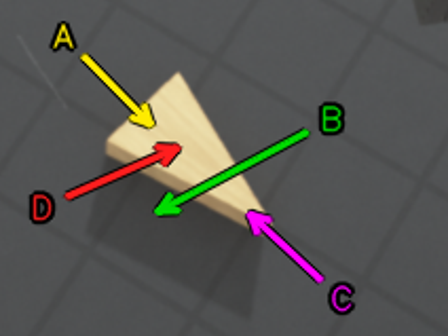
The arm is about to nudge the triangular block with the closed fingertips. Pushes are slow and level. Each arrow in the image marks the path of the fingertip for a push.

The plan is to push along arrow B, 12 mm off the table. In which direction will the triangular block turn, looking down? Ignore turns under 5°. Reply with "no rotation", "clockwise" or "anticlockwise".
clockwise
